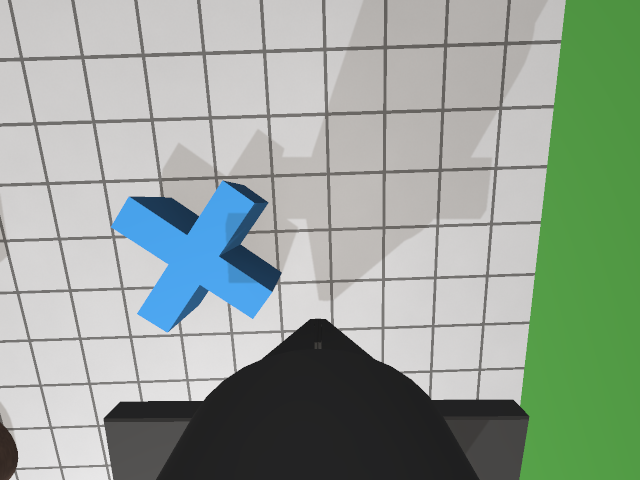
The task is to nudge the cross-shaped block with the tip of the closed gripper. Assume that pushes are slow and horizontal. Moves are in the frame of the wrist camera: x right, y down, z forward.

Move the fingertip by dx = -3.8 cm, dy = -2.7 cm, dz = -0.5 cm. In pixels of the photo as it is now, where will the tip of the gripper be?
(243, 273)

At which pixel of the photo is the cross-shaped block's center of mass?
(208, 253)

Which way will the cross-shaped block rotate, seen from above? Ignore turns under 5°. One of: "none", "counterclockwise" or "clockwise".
none
